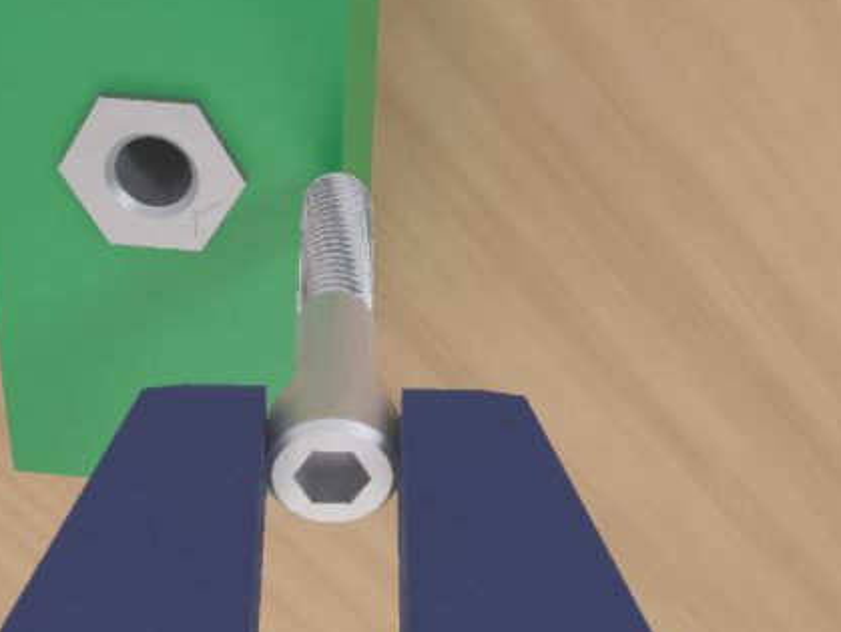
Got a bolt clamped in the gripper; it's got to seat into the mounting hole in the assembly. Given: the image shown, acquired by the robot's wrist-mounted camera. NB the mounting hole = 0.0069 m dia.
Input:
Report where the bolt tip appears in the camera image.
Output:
(337, 201)

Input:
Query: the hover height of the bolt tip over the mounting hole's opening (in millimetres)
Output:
1 mm

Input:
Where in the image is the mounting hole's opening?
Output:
(151, 176)

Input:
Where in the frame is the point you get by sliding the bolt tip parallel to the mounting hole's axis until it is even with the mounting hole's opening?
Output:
(339, 193)

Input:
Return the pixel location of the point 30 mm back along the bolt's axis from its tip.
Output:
(333, 420)

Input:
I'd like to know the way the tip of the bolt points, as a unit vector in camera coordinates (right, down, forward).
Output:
[0.01, -0.62, 0.79]

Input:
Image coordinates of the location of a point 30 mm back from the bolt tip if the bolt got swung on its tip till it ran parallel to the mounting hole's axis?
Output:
(288, 414)

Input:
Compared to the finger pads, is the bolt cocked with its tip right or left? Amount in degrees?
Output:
0.0°

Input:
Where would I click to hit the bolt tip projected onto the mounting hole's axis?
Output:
(148, 184)

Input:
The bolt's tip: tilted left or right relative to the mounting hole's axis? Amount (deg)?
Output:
Left, 6.0°

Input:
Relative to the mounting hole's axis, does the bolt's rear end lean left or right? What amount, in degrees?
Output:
Right, 6.0°

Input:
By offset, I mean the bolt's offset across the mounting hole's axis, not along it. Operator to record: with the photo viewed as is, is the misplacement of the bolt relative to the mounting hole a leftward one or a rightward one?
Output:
Rightward

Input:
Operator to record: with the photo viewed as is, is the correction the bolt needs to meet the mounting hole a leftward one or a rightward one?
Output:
Leftward

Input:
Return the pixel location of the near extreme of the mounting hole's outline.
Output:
(160, 143)
